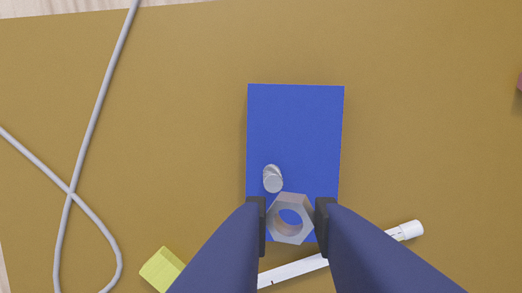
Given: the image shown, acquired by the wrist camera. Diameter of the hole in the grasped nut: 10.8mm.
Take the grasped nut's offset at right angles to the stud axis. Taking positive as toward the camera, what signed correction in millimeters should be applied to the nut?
+1.4 mm

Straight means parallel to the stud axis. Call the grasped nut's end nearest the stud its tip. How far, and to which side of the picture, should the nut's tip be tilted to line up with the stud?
18° to the left

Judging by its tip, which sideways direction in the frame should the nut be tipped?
Left

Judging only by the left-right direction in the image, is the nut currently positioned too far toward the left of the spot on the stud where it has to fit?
No
